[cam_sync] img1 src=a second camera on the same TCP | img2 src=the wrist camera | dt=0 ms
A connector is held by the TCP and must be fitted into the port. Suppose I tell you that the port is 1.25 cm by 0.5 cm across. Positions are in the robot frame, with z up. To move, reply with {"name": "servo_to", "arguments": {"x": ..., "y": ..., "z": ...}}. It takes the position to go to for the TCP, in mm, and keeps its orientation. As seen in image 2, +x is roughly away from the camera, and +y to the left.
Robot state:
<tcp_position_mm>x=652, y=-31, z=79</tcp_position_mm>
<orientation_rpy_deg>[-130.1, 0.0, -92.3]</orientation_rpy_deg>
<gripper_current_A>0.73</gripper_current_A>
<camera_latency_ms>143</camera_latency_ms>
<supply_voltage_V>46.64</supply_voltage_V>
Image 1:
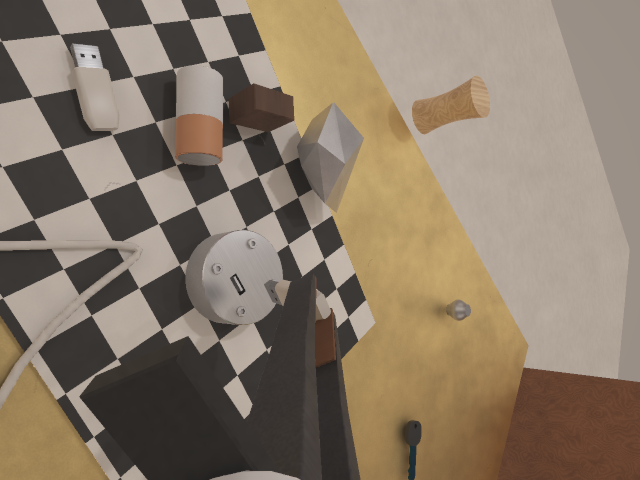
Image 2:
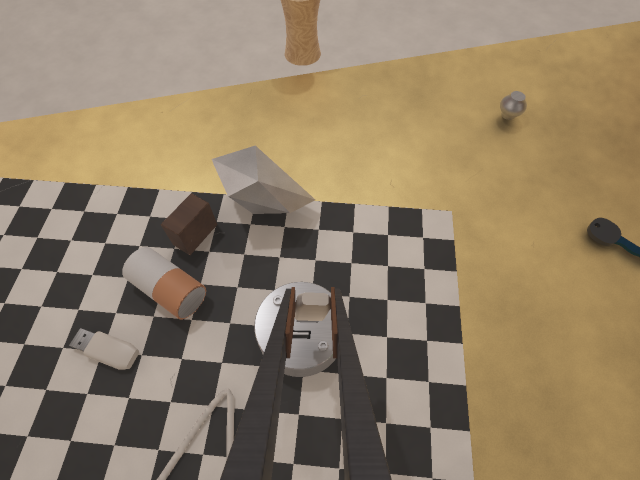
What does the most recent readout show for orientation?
[-130.1, 0.0, -92.3]
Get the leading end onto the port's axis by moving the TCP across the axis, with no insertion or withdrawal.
{"name": "servo_to", "arguments": {"x": 652, "y": -26, "z": 79}}
